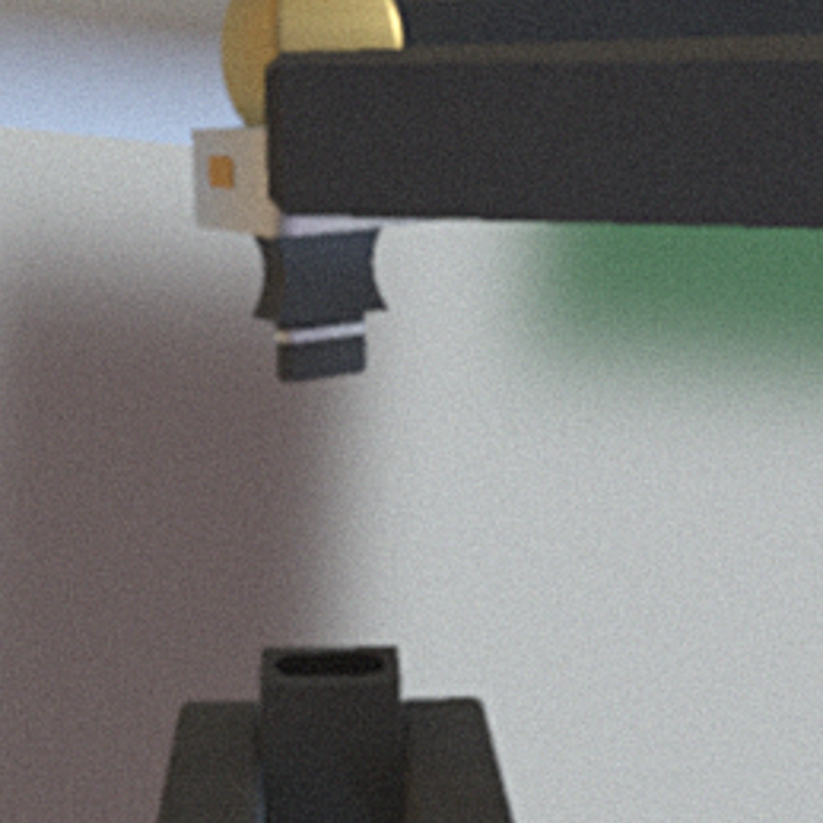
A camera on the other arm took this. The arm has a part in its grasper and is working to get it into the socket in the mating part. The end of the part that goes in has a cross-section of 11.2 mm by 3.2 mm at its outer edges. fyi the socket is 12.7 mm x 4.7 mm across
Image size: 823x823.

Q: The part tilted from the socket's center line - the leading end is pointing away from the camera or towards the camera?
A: Towards

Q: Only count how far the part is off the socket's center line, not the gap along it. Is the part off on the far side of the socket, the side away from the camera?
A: Yes

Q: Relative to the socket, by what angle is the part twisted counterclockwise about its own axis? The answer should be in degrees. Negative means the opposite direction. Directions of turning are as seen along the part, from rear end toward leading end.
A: 30

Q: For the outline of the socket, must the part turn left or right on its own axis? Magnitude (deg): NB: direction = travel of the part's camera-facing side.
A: Left, 30°

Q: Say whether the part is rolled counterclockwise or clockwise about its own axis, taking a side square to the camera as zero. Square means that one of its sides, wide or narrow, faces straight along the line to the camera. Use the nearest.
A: Counterclockwise

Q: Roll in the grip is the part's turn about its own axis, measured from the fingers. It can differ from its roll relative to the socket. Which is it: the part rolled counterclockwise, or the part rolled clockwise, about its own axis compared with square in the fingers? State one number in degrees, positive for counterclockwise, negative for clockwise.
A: 30
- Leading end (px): (322, 376)
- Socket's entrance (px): (329, 665)
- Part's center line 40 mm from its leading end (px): (308, 18)
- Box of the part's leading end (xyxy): [279, 369, 364, 383]
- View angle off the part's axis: 79°
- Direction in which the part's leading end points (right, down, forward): [0.04, 1.00, 0.00]
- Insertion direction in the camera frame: [0.03, 0.99, 0.15]
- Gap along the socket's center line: 33.3 mm
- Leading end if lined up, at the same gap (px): (321, 384)
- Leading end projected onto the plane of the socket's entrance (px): (330, 652)
